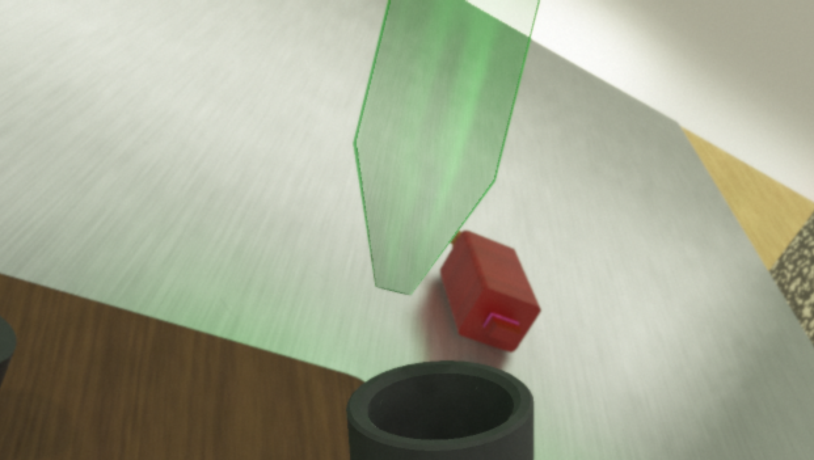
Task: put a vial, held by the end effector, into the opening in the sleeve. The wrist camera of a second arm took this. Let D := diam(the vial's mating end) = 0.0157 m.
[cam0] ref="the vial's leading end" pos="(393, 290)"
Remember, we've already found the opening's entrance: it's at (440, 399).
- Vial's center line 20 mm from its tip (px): (437, 109)
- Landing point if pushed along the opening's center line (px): (398, 391)
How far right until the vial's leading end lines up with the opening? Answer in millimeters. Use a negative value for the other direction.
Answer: 4.6
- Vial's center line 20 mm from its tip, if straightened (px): (383, 103)
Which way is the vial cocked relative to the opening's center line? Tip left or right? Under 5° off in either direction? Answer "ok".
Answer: Left
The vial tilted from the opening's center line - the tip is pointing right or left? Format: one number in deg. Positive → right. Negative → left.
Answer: -16
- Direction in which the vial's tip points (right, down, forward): [-0.24, 0.97, 0.02]
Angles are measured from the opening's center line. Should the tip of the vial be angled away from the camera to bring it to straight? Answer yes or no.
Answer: yes
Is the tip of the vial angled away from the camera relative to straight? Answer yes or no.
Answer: no
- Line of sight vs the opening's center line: 62°
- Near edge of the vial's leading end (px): (394, 291)
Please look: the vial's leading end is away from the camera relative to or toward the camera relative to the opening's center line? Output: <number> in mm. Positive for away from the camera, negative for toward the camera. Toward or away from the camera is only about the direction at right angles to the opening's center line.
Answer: 2.3
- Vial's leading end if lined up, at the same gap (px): (437, 297)
